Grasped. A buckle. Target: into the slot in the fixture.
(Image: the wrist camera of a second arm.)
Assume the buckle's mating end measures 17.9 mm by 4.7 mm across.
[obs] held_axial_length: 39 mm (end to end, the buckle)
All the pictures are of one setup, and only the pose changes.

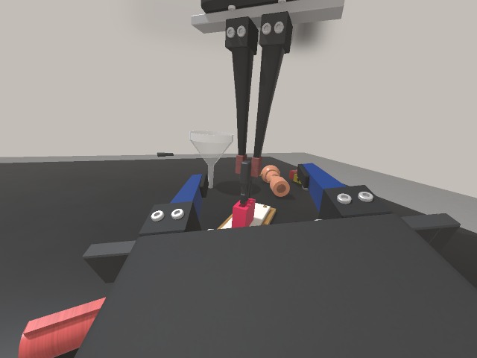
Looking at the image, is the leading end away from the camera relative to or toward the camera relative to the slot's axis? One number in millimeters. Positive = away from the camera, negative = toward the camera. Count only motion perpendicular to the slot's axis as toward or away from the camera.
0.4
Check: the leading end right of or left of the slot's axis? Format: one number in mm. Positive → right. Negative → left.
0.3
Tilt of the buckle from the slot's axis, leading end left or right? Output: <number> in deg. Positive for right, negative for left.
0
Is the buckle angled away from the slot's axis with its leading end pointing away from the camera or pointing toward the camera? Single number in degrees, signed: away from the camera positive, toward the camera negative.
0
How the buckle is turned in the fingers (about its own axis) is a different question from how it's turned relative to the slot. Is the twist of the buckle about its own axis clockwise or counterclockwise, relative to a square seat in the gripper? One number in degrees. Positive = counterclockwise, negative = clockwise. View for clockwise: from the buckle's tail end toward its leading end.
0
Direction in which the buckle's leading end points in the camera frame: [-0.07, 0.95, 0.32]

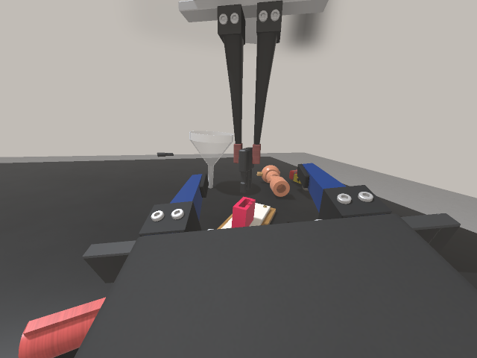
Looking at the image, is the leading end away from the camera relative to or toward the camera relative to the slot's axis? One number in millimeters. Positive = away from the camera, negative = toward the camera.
2.9
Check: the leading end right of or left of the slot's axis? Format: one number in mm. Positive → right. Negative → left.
0.2
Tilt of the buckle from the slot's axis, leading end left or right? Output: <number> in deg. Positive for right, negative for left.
3
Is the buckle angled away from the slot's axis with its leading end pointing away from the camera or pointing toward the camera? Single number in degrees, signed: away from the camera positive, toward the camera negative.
-1
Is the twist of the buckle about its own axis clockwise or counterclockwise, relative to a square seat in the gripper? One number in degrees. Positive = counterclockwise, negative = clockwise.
-16
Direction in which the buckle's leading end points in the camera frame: [-0.01, 0.96, 0.29]

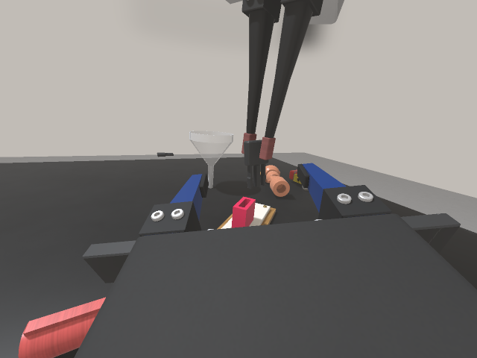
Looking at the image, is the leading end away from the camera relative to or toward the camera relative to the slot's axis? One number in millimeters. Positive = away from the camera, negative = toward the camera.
-10.1
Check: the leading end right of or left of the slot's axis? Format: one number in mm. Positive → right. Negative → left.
9.2
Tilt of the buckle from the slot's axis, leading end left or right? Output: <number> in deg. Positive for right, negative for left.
6
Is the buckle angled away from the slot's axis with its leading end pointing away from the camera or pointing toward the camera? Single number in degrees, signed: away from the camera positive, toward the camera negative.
-2
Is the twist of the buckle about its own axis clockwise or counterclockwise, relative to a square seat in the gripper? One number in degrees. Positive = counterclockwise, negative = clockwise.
-19
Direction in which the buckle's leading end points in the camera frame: [0.03, 0.96, 0.26]

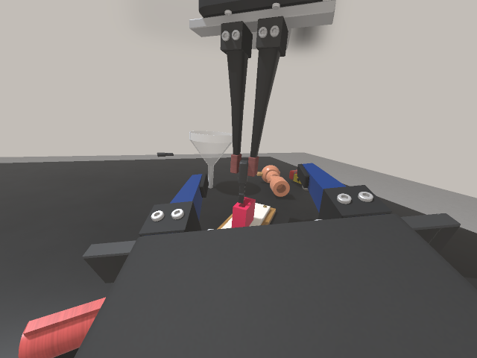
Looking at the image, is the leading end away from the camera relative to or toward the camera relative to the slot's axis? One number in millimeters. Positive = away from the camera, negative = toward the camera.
3.0
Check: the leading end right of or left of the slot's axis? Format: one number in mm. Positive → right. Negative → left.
-3.5
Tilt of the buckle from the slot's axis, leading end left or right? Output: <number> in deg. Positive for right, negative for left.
0
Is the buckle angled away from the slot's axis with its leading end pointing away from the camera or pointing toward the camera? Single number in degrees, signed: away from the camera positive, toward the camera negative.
0
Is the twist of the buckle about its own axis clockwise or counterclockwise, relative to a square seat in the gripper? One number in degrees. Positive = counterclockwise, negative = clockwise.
16
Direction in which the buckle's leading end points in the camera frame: [-0.07, 0.95, 0.31]

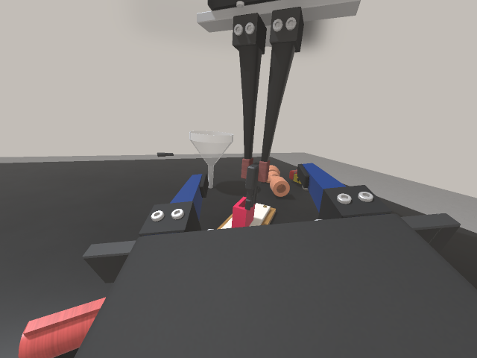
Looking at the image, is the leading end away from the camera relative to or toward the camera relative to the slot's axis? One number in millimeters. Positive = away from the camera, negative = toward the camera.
-8.9
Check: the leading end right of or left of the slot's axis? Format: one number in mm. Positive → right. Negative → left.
5.5
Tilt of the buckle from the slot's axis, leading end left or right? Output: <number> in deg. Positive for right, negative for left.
-2
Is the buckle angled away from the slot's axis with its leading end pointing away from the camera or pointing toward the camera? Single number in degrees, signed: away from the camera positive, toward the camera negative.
0
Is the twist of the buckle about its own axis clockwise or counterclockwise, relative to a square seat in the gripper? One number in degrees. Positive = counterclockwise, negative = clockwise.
-2
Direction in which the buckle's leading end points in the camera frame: [-0.10, 0.94, 0.32]

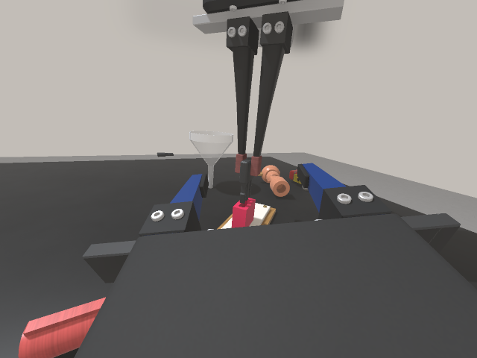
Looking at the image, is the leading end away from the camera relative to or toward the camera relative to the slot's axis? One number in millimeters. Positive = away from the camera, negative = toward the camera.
0.0
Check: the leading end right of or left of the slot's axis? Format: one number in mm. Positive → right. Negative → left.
0.0
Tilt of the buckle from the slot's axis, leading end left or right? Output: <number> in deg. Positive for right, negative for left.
0
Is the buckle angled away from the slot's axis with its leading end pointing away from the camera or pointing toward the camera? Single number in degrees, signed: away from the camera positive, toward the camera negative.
0
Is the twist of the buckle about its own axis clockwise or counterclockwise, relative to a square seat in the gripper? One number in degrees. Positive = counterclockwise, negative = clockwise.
0
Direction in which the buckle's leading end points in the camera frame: [-0.07, 0.95, 0.31]

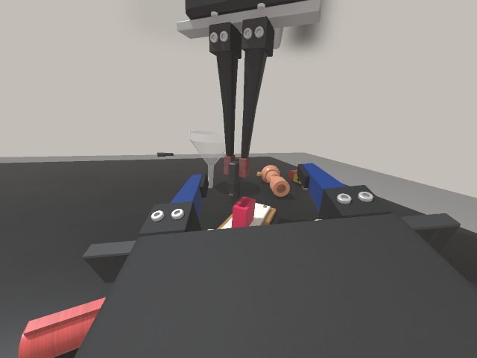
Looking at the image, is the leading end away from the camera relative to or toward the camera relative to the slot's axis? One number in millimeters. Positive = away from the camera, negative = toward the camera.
2.8
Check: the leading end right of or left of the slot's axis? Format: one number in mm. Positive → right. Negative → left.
-10.1
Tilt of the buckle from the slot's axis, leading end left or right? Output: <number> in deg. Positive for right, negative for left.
0
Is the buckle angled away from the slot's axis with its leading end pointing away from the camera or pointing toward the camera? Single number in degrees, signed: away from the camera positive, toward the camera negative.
0
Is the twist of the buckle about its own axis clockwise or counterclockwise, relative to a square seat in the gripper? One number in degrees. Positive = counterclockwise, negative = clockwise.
0
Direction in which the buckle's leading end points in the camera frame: [-0.07, 0.95, 0.31]
